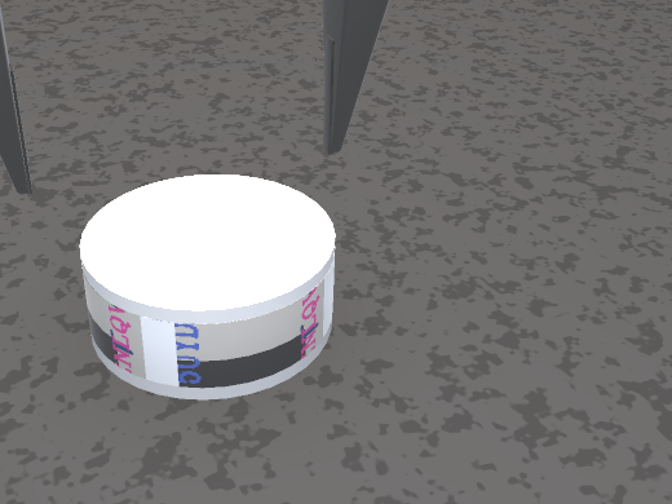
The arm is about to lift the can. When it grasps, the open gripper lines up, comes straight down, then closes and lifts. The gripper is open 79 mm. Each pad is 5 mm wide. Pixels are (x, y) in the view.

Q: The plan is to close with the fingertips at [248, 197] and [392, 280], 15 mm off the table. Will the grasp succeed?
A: No.
